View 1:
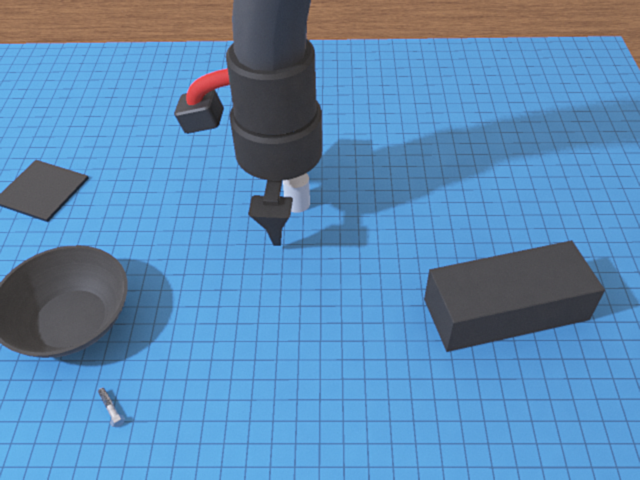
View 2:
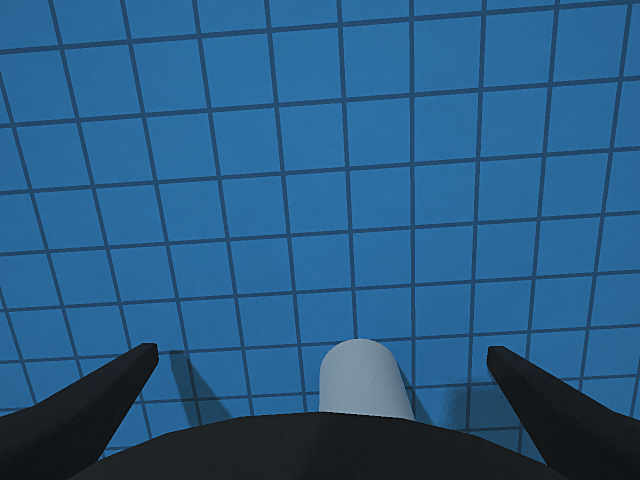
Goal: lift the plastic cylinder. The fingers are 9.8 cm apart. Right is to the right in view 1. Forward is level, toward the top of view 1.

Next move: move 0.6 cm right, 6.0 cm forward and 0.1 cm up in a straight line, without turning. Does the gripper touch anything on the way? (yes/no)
yes
